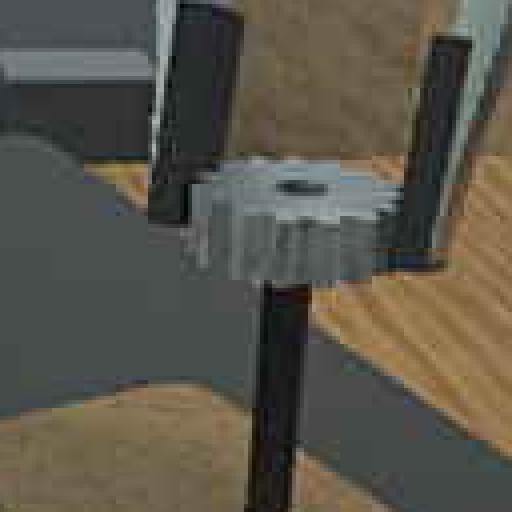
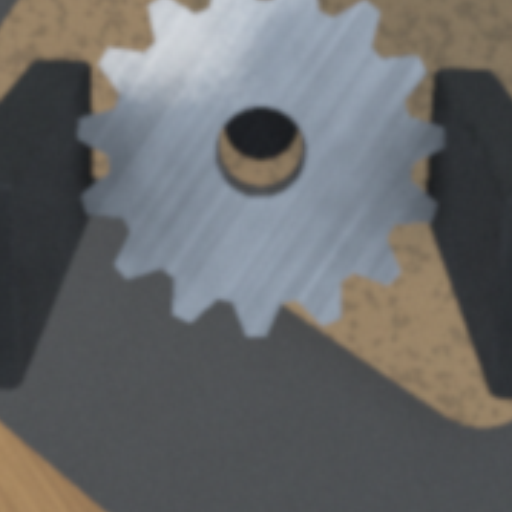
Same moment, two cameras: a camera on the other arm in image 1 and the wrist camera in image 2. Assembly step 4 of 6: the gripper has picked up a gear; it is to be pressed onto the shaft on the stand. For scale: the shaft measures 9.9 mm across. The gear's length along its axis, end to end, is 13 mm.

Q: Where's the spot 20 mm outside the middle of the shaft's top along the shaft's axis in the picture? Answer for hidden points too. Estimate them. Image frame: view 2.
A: (262, 132)
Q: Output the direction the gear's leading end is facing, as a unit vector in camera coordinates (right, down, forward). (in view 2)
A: [0.00, 0.01, 1.00]
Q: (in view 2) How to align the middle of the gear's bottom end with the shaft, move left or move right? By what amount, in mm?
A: 0.1 mm right
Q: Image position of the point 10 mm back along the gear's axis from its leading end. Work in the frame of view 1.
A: (299, 201)
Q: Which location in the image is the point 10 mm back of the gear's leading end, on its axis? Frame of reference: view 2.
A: (260, 150)
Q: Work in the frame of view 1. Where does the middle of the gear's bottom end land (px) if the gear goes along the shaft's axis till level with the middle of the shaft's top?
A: (292, 271)
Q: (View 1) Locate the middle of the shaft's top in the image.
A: (288, 275)
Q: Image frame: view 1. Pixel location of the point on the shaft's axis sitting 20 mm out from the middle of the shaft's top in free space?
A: (297, 173)
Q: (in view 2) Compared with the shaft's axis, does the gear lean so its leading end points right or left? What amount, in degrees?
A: 1° right
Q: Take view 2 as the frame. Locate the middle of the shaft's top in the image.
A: (261, 122)
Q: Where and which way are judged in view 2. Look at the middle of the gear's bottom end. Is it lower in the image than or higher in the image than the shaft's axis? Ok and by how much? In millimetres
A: 2.4 mm lower
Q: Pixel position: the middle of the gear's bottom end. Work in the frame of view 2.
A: (260, 143)
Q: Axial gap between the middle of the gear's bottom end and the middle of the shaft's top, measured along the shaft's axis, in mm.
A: 4.0 mm
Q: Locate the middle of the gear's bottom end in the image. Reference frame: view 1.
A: (294, 251)
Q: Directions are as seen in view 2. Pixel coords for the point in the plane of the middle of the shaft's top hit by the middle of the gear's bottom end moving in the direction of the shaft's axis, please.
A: (260, 141)
